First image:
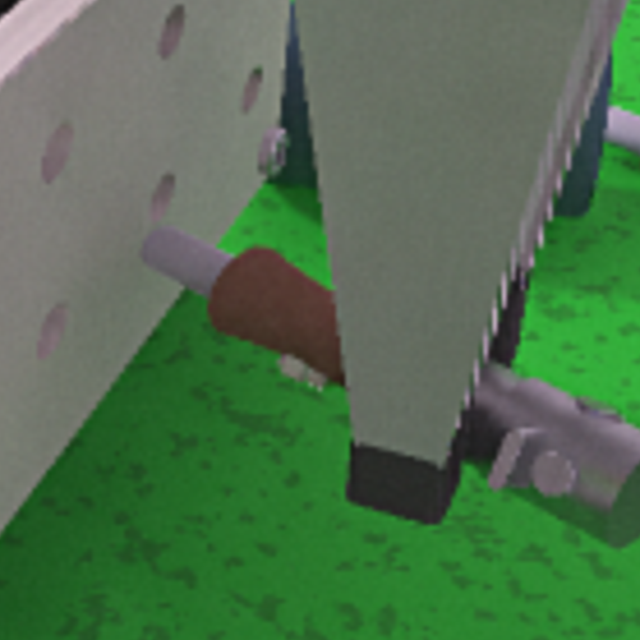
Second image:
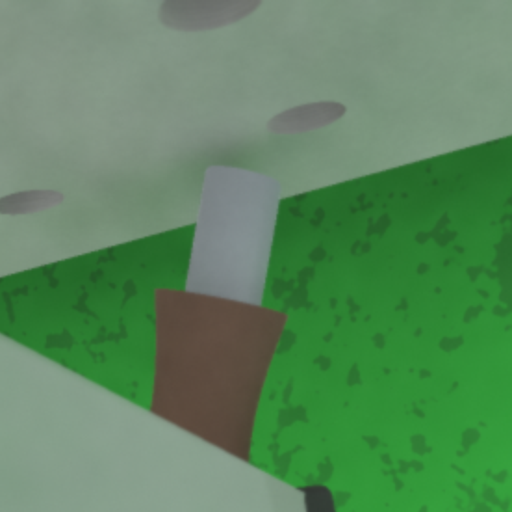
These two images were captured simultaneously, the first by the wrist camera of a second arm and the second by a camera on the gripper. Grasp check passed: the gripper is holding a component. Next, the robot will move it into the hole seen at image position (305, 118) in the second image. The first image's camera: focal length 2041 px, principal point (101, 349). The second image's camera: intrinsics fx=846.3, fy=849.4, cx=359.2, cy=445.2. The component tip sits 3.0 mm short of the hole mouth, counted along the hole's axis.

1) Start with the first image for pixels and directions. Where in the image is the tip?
(161, 246)
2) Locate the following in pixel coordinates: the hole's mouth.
(162, 197)
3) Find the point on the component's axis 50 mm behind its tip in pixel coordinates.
(531, 439)
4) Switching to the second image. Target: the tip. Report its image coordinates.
(244, 176)
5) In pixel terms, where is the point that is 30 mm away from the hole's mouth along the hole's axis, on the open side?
(361, 430)
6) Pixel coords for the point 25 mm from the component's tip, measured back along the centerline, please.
(201, 425)
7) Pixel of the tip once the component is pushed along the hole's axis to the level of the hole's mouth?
(239, 146)
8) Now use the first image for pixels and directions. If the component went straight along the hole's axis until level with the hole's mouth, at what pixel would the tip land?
(136, 240)
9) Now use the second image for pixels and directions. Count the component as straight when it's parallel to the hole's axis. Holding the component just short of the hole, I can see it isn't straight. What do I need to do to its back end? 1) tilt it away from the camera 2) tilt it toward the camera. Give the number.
2
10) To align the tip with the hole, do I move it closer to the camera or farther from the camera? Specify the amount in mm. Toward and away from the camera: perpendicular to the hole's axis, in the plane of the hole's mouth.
closer, 3.8 mm
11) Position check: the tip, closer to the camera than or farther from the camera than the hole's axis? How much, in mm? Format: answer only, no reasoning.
farther, 3.8 mm
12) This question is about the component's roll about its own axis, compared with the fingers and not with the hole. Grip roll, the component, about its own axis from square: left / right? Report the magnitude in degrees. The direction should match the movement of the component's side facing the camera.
right, 26°
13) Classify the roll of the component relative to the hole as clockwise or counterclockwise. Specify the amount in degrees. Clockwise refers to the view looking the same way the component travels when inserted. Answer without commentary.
clockwise, 24°
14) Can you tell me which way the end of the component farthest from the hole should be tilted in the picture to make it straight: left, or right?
Right
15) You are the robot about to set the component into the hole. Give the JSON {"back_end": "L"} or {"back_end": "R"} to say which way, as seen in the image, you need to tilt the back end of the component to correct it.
{"back_end": "R"}
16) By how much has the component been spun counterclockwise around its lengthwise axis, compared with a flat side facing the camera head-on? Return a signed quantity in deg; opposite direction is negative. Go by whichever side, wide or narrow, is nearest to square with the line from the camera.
2
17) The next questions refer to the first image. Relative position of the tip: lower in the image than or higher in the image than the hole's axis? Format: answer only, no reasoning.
lower
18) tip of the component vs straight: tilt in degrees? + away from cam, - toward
+18°
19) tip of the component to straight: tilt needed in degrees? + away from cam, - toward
-18°
